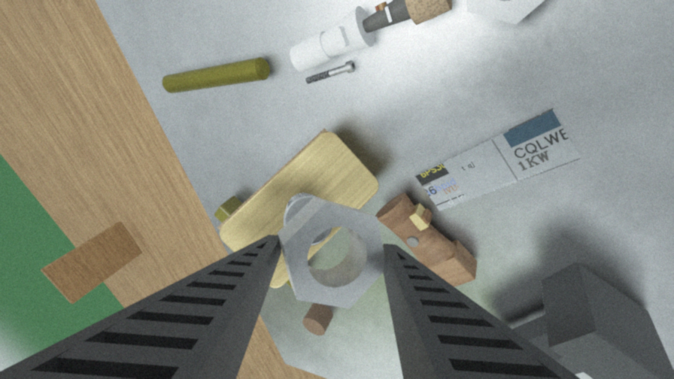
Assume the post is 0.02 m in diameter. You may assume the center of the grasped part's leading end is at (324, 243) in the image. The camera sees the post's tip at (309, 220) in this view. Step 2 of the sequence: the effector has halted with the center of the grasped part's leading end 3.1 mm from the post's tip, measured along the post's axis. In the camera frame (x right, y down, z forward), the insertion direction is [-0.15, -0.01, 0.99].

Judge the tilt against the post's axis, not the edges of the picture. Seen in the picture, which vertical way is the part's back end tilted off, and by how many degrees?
Down, 5.0°
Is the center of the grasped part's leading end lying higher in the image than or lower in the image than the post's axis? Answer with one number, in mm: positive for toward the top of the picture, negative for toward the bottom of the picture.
-8
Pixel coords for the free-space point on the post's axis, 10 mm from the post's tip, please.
(310, 223)
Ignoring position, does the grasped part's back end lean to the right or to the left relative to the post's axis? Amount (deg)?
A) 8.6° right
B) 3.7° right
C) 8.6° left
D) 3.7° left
A
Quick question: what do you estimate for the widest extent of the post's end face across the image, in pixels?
47
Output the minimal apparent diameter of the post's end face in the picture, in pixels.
46
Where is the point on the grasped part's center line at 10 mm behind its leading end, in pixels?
(332, 251)
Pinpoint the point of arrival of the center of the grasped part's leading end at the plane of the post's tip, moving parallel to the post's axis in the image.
(323, 242)
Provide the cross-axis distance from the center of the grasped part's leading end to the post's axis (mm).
10
